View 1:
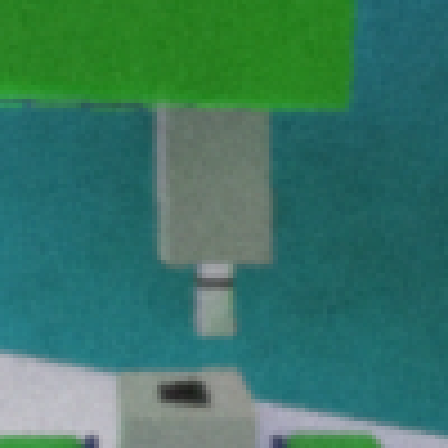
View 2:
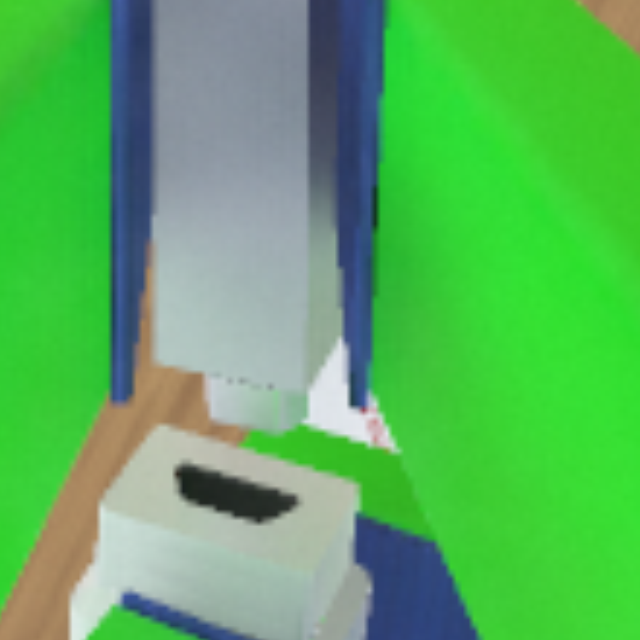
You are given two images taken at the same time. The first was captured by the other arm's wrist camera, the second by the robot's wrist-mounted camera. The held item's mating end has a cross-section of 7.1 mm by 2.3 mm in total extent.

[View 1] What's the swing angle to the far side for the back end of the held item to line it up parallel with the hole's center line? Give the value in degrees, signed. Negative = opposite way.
-4
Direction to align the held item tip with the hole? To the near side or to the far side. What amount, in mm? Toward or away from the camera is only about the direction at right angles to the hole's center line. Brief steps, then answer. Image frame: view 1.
View 1: tip at (213, 331), hole at (183, 392)
View 2: tip at (250, 417), hole at (231, 495)
Let g be the gap along the axis, d the offset away from view 1's camera, and s the offset to the right in view 1
s ≈ 2.2 mm
In view 1 it looks 4.4 mm out along the axis: 0.97 g + 0.23 d = 4.4
In view 2 it looks 0.8 mm across the axis (right is positive): -0.92 d + 0.39 s = 0.8
Solving: g = 4.5 mm, d = 0.1 mm
Answer: Near side, 0.1 mm
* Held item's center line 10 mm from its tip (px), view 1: (211, 188)
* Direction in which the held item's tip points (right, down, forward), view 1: [0.01, 0.97, 0.25]
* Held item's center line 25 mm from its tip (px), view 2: (249, 58)
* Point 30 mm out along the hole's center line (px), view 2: (266, 70)
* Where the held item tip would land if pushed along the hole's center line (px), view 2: (245, 475)
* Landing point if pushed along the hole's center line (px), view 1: (213, 392)
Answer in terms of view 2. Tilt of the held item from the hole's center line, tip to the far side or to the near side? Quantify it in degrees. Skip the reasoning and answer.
Near side, 1°
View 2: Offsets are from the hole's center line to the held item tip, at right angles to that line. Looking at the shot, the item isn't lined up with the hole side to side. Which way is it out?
Right
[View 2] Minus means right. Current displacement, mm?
-0.8 mm
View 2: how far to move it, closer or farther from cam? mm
closer, 2.1 mm
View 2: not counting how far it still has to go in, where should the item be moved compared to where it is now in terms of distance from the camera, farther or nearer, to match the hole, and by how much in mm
nearer, 2.1 mm
